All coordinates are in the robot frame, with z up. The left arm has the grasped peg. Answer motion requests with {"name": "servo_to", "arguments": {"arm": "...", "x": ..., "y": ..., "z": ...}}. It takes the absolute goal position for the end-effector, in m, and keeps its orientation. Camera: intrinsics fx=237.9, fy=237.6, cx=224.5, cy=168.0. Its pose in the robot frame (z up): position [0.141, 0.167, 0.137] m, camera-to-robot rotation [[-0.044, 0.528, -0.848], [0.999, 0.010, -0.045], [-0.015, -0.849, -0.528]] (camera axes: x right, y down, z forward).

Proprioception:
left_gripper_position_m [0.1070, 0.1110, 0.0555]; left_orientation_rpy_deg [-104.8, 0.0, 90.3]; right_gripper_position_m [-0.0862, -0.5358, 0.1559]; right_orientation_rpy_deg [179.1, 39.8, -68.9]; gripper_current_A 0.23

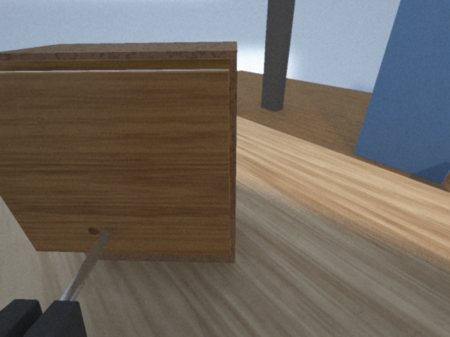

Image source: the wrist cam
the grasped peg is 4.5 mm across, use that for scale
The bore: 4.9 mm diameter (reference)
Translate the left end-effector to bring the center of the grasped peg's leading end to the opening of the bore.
{"name": "servo_to", "arguments": {"arm": "left", "x": 0.1069, "y": 0.1041, "z": 0.0556}}
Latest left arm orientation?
[-104.8, 0.0, 90.3]
